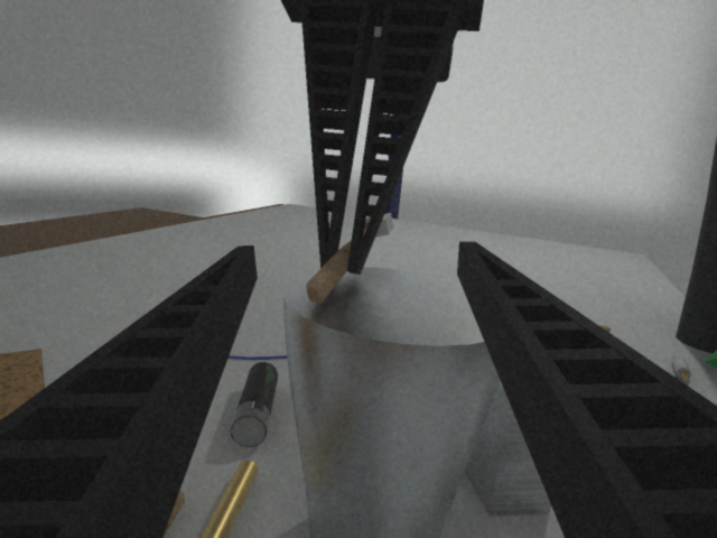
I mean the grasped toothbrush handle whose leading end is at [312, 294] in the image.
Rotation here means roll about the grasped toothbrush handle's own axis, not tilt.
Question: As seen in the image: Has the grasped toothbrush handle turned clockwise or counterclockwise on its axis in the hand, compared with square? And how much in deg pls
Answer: Counterclockwise, 18 deg

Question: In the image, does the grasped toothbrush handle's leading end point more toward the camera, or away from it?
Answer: Toward

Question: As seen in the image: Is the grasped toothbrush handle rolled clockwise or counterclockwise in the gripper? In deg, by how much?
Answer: Counterclockwise, 18 deg

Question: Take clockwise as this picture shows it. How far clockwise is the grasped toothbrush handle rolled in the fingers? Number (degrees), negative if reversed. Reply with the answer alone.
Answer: -18
